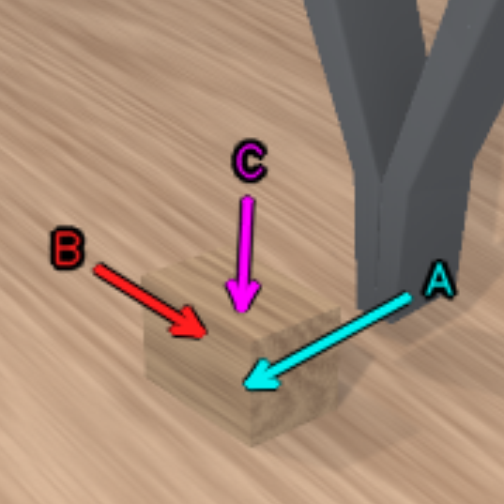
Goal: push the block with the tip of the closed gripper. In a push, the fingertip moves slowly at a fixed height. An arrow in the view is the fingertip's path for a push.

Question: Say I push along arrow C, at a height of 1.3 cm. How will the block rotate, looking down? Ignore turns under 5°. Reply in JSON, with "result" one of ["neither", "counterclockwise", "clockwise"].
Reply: {"result": "counterclockwise"}
